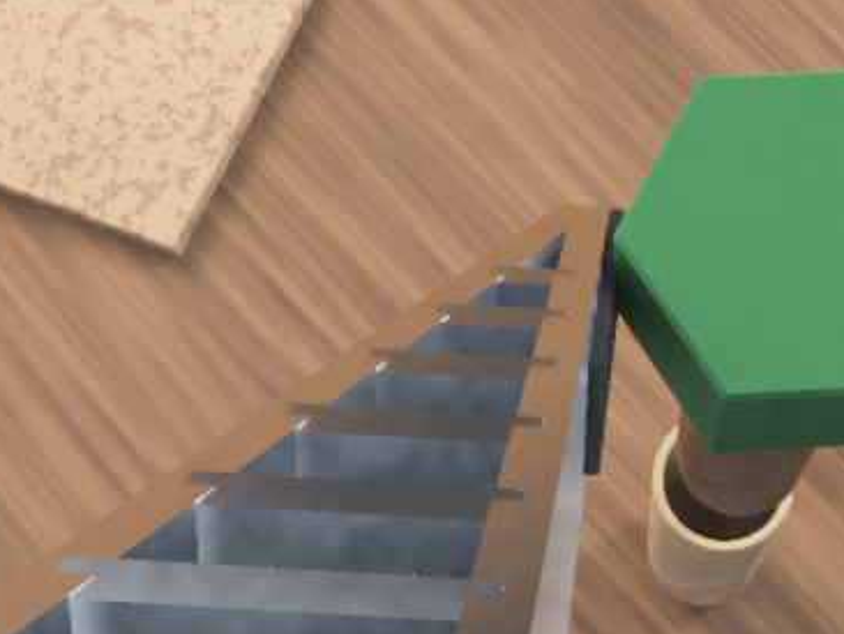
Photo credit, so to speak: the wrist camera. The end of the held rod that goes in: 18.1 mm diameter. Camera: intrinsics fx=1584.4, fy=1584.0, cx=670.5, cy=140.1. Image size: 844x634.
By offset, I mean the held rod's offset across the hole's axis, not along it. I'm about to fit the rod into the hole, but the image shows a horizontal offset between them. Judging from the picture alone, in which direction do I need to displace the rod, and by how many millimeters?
Left, 1.0 mm.
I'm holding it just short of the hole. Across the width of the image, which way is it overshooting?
To the right.
